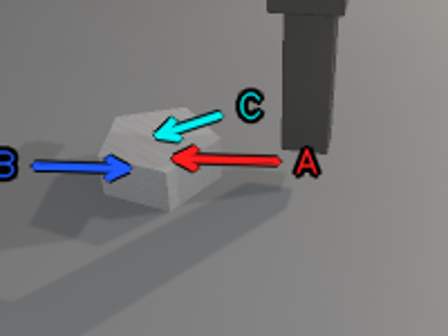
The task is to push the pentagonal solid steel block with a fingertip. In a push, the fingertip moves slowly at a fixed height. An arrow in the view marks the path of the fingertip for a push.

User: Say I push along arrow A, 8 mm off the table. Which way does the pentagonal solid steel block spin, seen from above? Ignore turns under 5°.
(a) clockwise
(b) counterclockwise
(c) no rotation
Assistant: c
